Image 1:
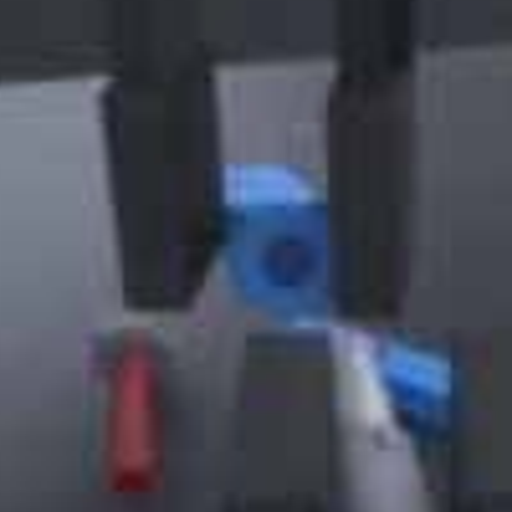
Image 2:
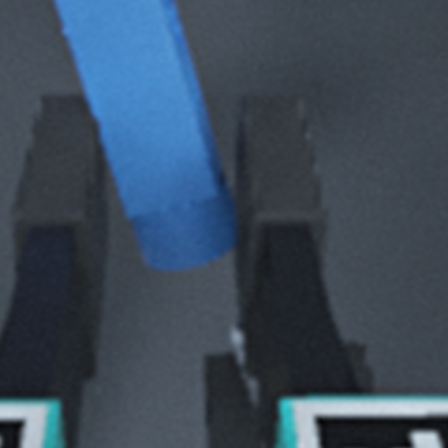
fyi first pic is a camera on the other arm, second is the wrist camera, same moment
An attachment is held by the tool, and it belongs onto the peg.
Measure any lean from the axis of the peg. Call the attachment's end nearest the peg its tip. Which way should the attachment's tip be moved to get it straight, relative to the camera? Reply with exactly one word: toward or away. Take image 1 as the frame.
away
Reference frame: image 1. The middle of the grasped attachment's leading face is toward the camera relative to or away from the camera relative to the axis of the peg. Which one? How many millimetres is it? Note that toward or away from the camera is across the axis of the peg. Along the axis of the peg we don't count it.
3.2 mm toward
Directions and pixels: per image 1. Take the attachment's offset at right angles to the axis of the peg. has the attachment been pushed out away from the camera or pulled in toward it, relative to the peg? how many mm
pulled in toward the camera, 3.2 mm
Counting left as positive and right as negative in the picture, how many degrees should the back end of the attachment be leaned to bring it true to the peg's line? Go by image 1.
-4.7°
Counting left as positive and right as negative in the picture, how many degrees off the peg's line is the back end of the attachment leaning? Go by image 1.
4.7°
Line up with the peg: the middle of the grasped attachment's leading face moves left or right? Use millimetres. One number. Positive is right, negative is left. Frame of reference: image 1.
3.5
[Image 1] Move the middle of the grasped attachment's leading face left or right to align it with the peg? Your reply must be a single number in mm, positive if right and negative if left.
3.5
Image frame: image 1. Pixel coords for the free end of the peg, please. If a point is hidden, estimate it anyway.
(342, 350)
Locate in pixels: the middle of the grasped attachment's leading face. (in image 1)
(289, 260)
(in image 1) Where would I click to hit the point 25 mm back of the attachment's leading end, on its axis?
(269, 235)
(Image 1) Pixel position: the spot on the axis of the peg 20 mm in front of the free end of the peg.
(320, 273)
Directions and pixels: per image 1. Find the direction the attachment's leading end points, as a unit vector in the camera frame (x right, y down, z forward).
[0.20, 0.25, -0.95]
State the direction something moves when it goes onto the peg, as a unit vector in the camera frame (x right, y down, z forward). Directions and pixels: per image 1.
[0.18, 0.52, -0.83]
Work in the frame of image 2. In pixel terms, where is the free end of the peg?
(250, 324)
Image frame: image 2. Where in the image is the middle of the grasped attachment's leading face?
(194, 247)
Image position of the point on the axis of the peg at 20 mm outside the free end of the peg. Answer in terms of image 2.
(219, 226)
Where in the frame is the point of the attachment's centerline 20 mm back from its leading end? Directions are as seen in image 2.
(153, 116)
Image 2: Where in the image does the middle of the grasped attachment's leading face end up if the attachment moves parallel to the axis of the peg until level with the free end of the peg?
(226, 341)
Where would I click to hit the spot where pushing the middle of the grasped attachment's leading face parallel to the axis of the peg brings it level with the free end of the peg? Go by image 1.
(306, 334)
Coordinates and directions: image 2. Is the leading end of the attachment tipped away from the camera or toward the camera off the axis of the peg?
toward
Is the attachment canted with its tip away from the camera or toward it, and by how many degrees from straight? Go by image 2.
Tip toward the camera, 17.0°
